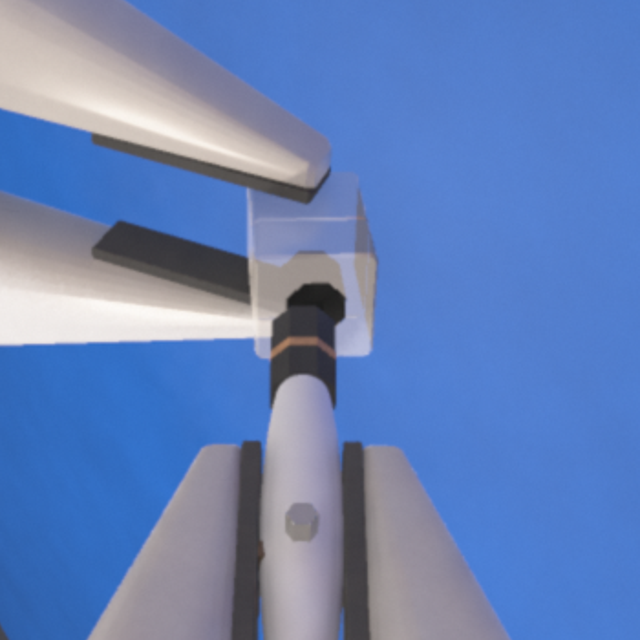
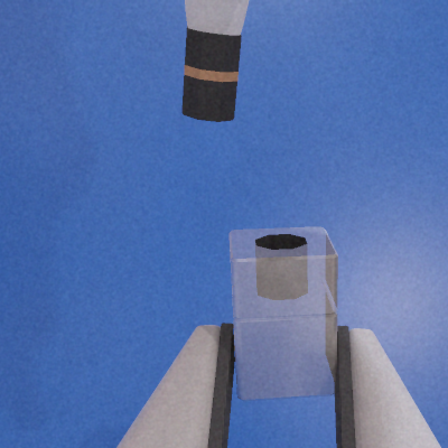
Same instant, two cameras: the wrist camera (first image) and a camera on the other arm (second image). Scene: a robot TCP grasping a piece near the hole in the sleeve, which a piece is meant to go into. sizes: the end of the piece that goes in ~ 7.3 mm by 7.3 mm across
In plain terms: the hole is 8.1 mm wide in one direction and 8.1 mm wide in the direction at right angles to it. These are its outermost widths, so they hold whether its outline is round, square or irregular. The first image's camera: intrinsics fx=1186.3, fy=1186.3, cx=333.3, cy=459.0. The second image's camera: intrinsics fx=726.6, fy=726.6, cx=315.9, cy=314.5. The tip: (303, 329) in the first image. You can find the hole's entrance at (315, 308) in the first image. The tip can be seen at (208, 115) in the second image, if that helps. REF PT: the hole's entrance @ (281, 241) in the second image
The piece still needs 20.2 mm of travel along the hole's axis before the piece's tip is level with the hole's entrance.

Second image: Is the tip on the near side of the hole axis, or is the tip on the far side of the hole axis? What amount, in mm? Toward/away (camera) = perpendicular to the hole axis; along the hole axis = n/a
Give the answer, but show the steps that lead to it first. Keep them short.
The second image: tip at (208, 115), hole at (281, 241)
The first image: tip at (303, 329), hole at (315, 308)
Let g be the gap along the axis, d the offset away from the second image's camera, and s the offset to the right in the second image
s ≈ -10.2 mm
In the second image it looks 18.1 mm out along the axis: 0.96 g + 0.29 d + 0.01 s = 18.1
In the first image it looks -1.8 mm across the axis (right is positive): 0.98 d - 0.18 s = -1.8
Solving: g = 20.1 mm, d = -3.7 mm
=> near side, 3.7 mm

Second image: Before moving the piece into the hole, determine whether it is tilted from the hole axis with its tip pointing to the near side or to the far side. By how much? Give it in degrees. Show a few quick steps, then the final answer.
If it were straight, the piece would be seen about 82° from end-on
It's seen about 78° from end-on
Its rear end leans 82 - 78 = 4° to the near side, so its tip points to the far side
=> far side, 4°

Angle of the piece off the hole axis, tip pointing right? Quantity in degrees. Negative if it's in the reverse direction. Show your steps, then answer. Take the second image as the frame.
Tip at (208, 115)
10 mm back along its center line: (213, 41)
If it were straight, that would be at (203, 40)
The difference has a component of 9.9 px right
At about 7.36 px/mm, that's 9.9 / 7.36 = 1.3 mm
Its rear end leans asin(1.3 / 10) = 7° that way, so its tip points left
=> -7
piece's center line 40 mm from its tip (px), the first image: (301, 614)
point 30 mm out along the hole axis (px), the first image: (338, 450)
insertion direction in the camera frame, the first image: [-0.10, -0.64, 0.76]
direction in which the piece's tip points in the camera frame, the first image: [-0.01, -0.74, 0.67]
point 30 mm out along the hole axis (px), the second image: (276, 40)
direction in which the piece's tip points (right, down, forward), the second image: [-0.14, 0.89, 0.44]
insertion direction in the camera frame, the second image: [0.00, 0.92, 0.39]
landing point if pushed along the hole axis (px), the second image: (215, 250)
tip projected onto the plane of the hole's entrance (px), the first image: (291, 241)
